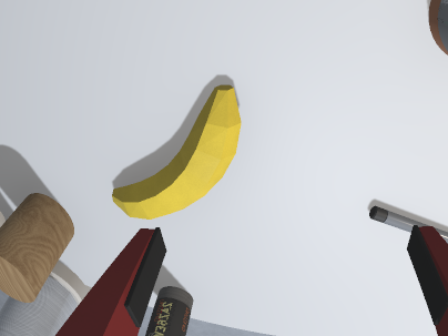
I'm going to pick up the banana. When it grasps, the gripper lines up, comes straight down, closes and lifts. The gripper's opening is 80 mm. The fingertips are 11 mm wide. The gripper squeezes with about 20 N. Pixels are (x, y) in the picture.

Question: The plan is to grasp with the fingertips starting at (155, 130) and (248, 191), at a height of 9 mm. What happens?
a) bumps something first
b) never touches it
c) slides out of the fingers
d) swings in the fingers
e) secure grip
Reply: e
